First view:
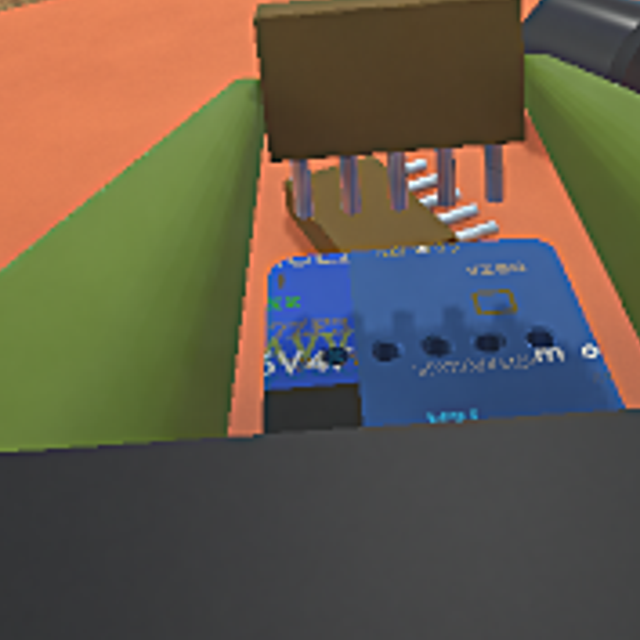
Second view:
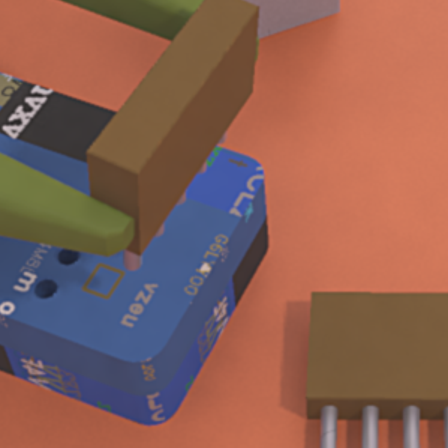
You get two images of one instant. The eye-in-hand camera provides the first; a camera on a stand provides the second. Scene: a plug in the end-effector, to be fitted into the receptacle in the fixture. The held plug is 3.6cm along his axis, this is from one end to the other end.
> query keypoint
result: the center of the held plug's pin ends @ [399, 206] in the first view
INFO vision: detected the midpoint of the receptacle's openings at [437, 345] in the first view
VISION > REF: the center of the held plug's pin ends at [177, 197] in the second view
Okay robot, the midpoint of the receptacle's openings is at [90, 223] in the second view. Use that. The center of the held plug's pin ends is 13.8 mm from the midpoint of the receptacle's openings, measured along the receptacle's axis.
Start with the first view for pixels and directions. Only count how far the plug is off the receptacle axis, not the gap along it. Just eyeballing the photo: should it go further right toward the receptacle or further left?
It should go further right.
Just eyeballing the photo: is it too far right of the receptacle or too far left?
It's too far left.
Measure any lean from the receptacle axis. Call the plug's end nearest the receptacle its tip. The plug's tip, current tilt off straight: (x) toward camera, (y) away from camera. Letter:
x
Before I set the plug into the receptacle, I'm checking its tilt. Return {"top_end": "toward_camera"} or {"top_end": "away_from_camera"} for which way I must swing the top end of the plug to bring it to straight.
{"top_end": "toward_camera"}
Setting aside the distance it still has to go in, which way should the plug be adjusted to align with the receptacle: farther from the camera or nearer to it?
Nearer
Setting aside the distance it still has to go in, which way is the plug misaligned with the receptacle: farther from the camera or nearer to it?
Farther
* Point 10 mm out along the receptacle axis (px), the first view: [435, 293]
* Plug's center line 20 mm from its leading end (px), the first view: [391, 95]
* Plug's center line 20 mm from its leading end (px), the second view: [177, 132]
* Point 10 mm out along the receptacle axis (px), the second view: [82, 192]
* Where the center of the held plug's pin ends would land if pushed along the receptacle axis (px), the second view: [184, 240]
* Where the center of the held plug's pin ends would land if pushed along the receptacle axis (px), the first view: [403, 273]
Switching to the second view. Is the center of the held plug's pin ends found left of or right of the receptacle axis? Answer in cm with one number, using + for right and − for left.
1.67
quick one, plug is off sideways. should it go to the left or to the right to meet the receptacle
to the left
